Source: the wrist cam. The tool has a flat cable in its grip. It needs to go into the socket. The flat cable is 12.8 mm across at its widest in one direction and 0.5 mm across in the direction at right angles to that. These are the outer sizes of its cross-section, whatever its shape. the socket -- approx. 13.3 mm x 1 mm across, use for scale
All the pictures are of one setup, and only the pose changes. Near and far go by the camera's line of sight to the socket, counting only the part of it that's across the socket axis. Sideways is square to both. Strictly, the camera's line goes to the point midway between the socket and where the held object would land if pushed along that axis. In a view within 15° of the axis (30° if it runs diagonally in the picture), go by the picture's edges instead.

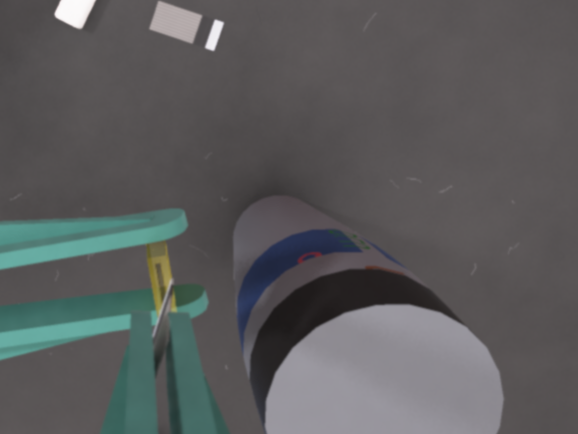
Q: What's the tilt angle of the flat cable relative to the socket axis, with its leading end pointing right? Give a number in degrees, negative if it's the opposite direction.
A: 4.4

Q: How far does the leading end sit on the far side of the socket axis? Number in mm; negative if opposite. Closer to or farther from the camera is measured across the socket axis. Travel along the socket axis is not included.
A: 0.1

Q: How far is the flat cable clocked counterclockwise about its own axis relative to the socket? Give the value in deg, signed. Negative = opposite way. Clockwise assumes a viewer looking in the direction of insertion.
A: -26.8

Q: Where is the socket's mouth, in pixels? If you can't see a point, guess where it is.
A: (162, 291)

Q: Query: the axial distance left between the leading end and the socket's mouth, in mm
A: 6.9

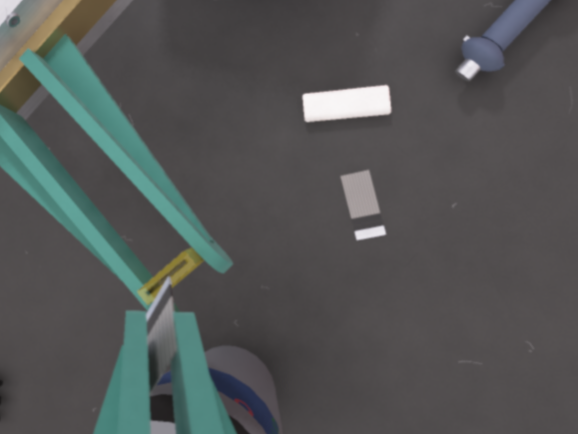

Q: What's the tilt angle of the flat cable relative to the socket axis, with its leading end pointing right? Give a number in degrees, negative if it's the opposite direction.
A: -14.9

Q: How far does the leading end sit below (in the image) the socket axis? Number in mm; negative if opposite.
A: 1.6

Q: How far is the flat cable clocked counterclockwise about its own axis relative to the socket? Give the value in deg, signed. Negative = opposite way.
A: 18.9

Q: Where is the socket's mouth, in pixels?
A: (165, 277)

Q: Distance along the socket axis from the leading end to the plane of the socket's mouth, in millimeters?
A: Can't tell exactly when looking along the axis: probably 20 to 38 mm. A side view would help.

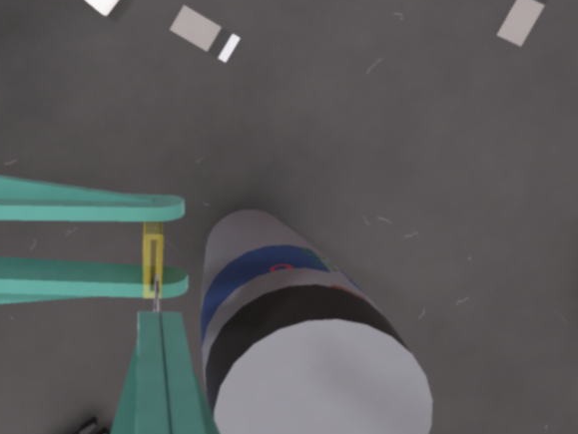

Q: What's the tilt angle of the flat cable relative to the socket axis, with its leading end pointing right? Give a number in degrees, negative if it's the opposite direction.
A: 0.0

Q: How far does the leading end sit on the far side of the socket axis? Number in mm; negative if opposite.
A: 0.0

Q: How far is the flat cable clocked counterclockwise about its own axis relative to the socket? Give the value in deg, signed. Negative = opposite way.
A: 0.0

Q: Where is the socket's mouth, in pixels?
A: (153, 266)

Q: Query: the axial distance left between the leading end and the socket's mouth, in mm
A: 20.0

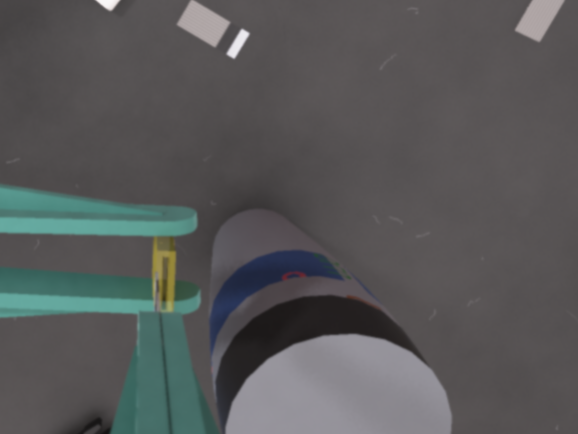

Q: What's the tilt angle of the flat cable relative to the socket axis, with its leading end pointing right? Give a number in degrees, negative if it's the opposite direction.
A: 0.0

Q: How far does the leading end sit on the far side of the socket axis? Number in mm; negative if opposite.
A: -2.3

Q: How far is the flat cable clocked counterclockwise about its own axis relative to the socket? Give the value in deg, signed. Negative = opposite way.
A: 0.0

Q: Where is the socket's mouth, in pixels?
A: (165, 284)

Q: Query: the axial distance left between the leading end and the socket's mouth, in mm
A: 12.3

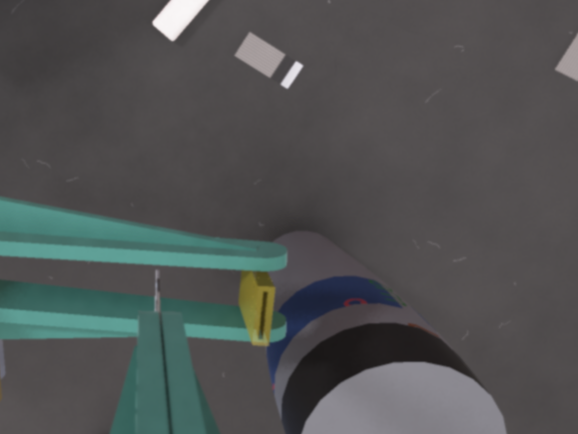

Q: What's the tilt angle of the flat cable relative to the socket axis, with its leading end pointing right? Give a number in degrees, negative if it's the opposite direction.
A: 0.9

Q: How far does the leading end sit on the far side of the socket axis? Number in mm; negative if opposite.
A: -23.7

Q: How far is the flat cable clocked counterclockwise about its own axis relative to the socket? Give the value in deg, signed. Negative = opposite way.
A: 1.5

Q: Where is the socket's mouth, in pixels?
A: (263, 316)

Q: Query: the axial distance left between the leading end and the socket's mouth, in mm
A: 25.1

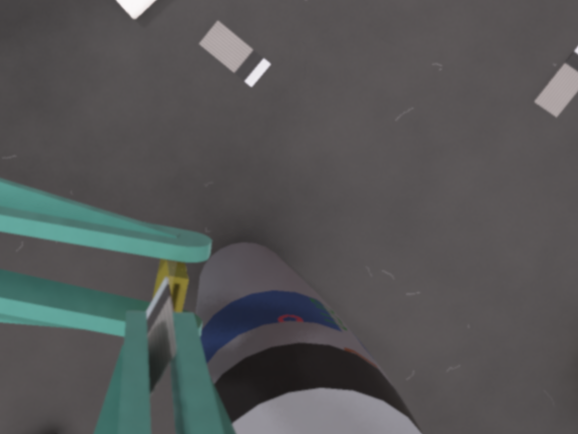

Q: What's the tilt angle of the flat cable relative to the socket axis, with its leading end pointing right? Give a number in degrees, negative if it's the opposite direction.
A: -1.3

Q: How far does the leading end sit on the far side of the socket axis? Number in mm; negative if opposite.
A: -3.9

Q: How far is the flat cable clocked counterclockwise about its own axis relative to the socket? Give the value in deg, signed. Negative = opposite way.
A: -17.2

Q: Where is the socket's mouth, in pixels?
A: (171, 312)

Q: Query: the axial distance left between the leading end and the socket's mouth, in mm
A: 2.2

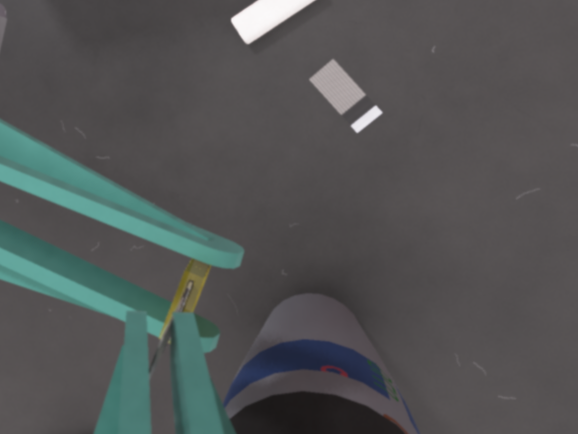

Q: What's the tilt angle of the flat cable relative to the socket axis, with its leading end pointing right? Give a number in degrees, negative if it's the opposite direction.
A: -0.1

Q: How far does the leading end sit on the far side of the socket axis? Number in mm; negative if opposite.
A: -0.1

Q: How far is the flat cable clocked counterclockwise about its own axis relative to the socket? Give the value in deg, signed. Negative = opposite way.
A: 0.0

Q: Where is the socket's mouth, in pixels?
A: (180, 309)

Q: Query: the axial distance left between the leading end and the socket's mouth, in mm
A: 0.2

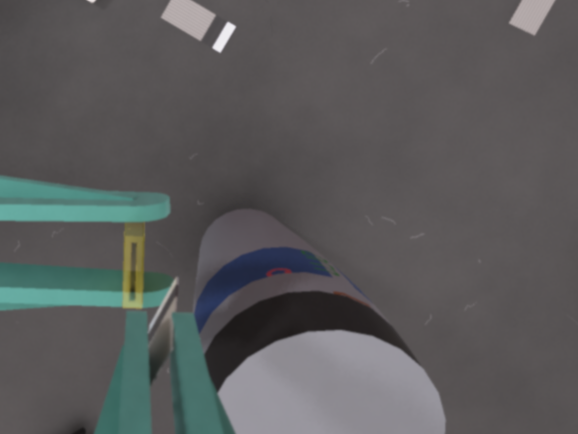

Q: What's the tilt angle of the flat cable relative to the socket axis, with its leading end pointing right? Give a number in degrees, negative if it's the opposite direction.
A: 5.0

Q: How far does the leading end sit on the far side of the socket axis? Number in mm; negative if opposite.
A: 5.6

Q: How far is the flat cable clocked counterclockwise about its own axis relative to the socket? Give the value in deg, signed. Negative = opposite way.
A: -24.9

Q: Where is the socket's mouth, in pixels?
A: (133, 272)

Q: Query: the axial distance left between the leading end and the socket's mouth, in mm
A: 3.0
